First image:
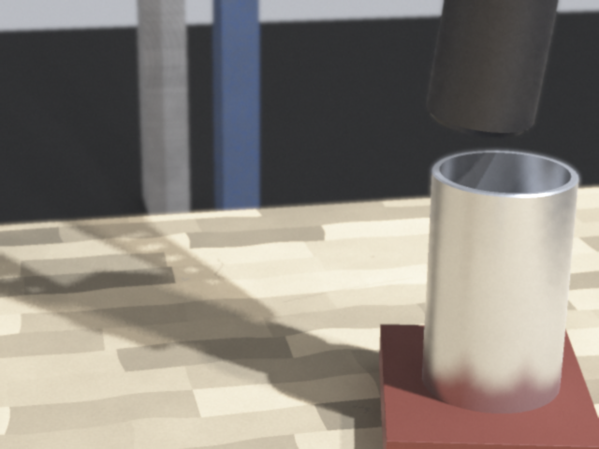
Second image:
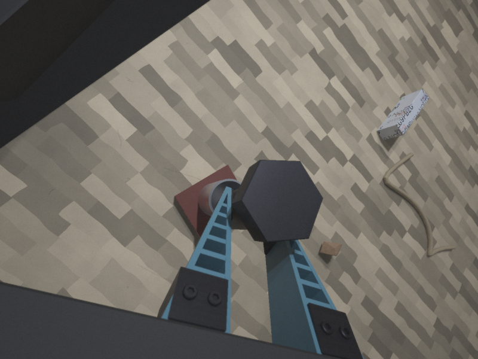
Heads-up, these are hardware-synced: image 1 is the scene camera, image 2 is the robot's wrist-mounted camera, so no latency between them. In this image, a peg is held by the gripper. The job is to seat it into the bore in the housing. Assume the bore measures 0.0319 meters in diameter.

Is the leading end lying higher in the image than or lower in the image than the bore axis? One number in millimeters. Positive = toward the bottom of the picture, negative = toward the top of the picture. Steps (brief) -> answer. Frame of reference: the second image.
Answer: Leading end at (230, 211), bore at (229, 199)
Gap along the axis ≈ 10.7 mm
Pushed straight in, it lands at (226, 211)
Its miss has a component of 11.5 px toward the bottom of the picture
Scale that way ≈ 1.22 px/mm
Offset = 11.5 / 1.22 = 9.4 mm
Final answer: 9.4
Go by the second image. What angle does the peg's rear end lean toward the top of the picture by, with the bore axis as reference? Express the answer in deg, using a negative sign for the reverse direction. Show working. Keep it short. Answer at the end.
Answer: Leading end at (230, 211)
50 mm back along its center line: (253, 206)
If it were straight, that would be at (255, 216)
The difference has a component of 10.2 px toward the top of the picture
At about 1.74 px/mm, that's 10.2 / 1.74 = 5.9 mm
Its rear end leans asin(5.9 / 50) = 7° that way, so its leading end points toward the bottom of the picture
Final answer: 7
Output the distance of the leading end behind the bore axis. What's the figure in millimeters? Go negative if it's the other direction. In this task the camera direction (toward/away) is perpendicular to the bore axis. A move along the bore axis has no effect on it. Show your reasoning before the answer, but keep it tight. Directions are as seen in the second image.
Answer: The second image: leading end at (230, 211), bore at (229, 199)
The first image: leading end at (478, 121), bore at (504, 171)
Let g be the gap along the axis, d the offset away from the second image's camera, and s the offset downward in the second image
s ≈ 9.4 mm
In the second image it looks 0.8 mm out along the axis: 0.28 g + 0.96 d - 0.08 s = 0.8
In the first image it looks 12.1 mm out along the axis: 0.95 g - 0.26 d + 0.16 s = 12.1
Solving: g = 10.7 mm, d = -1.5 mm
Final answer: -1.5
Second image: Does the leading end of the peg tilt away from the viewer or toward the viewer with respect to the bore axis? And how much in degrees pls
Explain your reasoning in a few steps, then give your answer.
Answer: If it were straight, the peg would be seen about 17° from end-on
It's seen about 16° from end-on
Its rear end leans 17 - 16 = 1° toward the viewer, so its leading end points away from the viewer
Final answer: 1 degree away
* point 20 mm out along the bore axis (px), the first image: (510, 92)
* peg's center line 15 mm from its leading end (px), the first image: (489, 62)
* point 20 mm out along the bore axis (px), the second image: (237, 200)
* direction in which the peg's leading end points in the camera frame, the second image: [-0.30, 0.19, 0.93]
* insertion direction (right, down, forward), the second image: [-0.32, 0.07, 0.94]
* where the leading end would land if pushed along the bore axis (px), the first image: (475, 162)
